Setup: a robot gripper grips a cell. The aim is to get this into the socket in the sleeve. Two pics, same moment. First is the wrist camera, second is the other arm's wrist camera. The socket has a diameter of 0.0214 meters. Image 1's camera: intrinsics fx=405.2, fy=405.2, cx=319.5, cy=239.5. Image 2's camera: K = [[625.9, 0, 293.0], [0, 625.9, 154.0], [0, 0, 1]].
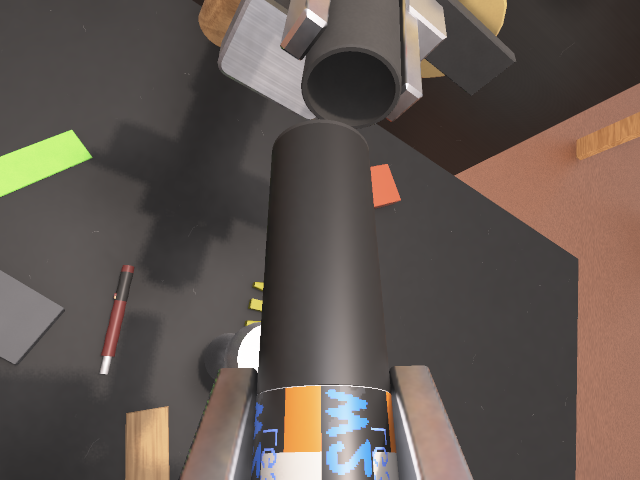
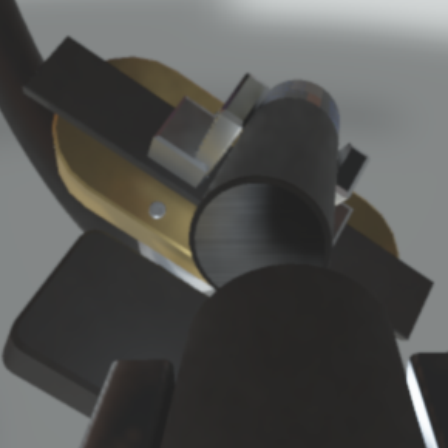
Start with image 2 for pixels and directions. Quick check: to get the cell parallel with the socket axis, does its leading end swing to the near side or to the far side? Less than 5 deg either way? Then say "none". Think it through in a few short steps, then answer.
Leading end at (259, 245)
50 mm back along its center line: (290, 144)
If it were straight, that would be at (267, 139)
The difference has a component of 3.7 px to the far side
At about 4.34 px/mm, that's 3.7 / 4.34 = 0.9 mm
Its back end leans asin(0.9 / 50) = 1° that way, so its leading end points to the near side
=> none

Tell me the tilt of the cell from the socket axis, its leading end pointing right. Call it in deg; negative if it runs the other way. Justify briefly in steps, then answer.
Leading end at (259, 245)
50 mm back along its center line: (290, 144)
If it were straight, that would be at (267, 139)
The difference has a component of 23.7 px right
At about 4.56 px/mm, that's 23.7 / 4.56 = 5.2 mm
Its back end leans asin(5.2 / 50) = 6° that way, so its leading end points left
=> -6

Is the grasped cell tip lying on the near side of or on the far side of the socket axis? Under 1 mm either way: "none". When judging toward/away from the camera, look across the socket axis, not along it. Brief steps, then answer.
Image 2: leading end at (259, 245), socket at (291, 355)
Image 1: leading end at (320, 154), socket at (350, 92)
Let g be the gap along the axis, d the offset away from image 2's camera, and s the offset to the right in image 2
s ≈ -4.3 mm
In image 2 it looks 15.2 mm out along the axis: 0.6 g - 0.8 d - 0.04 s = 15.2
In image 1 it looks -5.6 mm across the axis (right is positive): 0.54 d + 0.84 s = -5.6
Solving: g = 20.1 mm, d = -3.7 mm
=> Near side

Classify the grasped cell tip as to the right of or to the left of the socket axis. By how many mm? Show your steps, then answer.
Leading end at (259, 245), socket at (291, 355)
Gap along the axis ≈ 20.3 mm
Pushed straight in, it lands at (253, 328)
Its miss has a component of 38.2 px left
Scale that way ≈ 8.78 px/mm
Offset = 38.2 / 8.78 = 4.4 mm
=> Left, 4.4 mm
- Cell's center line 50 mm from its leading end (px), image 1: (323, 398)
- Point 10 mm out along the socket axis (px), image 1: (348, 120)
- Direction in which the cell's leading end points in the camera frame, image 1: [-0.01, -0.87, 0.49]
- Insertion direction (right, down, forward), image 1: [0.09, -0.85, 0.53]
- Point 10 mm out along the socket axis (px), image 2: (290, 307)
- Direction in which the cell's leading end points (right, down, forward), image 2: [-0.09, 0.31, -0.95]
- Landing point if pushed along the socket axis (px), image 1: (327, 93)
